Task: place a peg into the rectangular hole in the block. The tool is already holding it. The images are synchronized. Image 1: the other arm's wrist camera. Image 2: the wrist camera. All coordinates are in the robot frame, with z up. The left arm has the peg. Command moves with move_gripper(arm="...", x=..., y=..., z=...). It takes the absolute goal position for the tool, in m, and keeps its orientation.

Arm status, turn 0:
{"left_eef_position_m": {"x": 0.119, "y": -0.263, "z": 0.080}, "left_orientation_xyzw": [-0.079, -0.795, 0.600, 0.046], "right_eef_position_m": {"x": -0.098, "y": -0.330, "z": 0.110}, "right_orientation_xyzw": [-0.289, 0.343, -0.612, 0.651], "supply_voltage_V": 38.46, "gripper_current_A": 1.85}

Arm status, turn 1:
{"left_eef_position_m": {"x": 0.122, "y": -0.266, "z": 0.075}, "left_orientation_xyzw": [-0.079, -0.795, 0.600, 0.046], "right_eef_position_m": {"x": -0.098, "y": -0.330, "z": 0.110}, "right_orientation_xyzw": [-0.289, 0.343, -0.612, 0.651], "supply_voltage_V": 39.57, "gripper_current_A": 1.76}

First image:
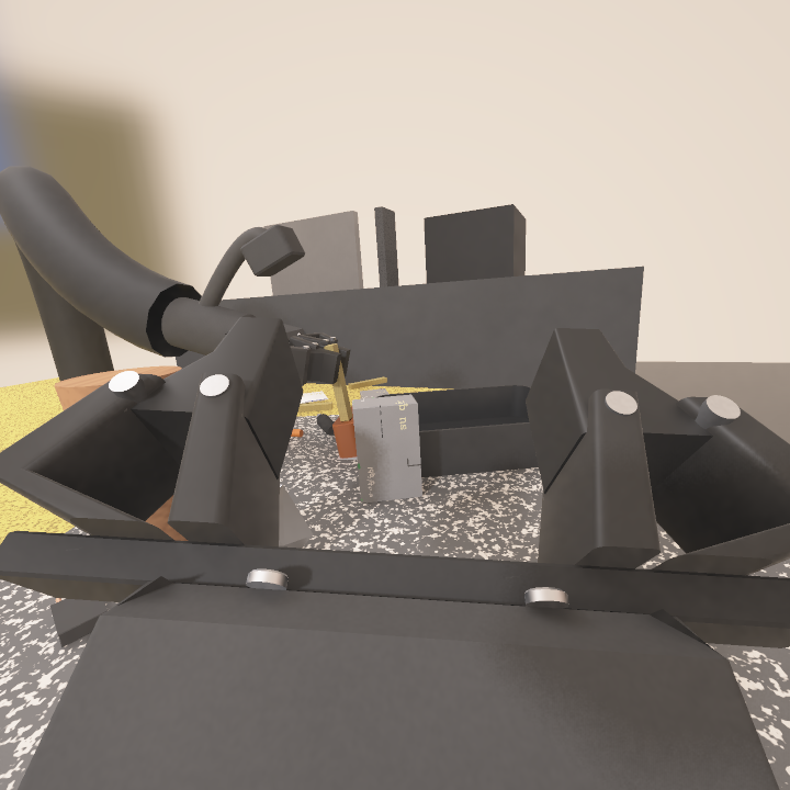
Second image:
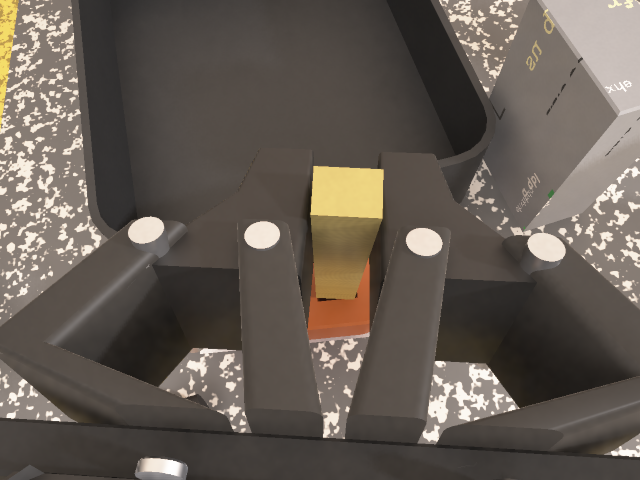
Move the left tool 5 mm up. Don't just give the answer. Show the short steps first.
Now at {"x": 0.122, "y": -0.266, "z": 0.075}
Move by {"x": 0.000, "y": 0.000, "z": 0.005}
x: 0.122 + 0.000 = 0.122
y: -0.266 + 0.000 = -0.266
z: 0.075 + 0.005 = 0.080
So: move_gripper(arm="left", x=0.122, y=-0.266, z=0.080)
